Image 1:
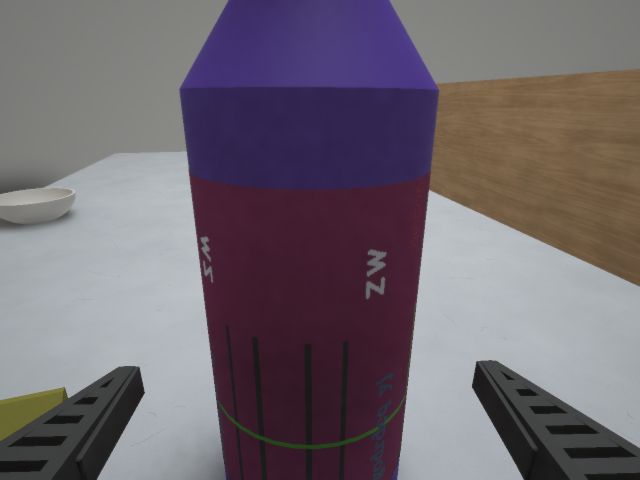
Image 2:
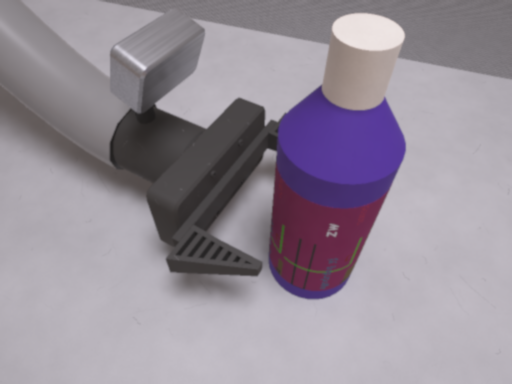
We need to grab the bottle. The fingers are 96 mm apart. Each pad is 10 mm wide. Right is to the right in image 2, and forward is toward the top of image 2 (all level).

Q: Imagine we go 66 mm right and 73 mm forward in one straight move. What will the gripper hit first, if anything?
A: The bottle
